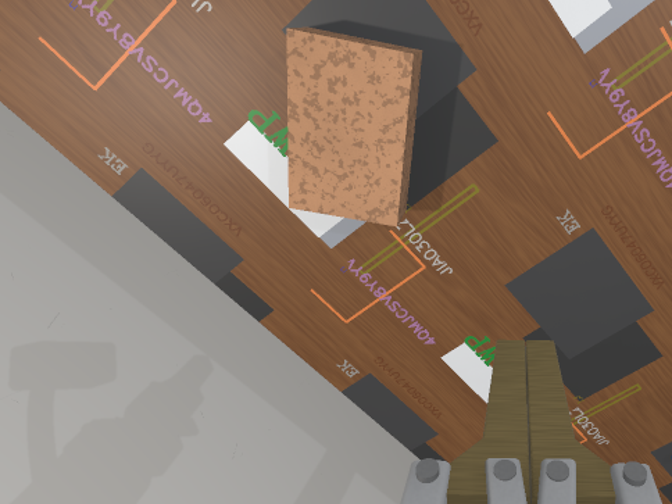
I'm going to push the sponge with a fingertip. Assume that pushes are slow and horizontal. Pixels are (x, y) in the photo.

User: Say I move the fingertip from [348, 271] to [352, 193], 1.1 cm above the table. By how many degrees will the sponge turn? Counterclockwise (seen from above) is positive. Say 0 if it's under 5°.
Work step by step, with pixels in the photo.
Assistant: In the photo, it goes mostly up.
The center of mass is at [354, 130].
The push's line passes through the center of mass.
Pushing up, through the center of mass, slides it with almost no turn.
Answer: 0
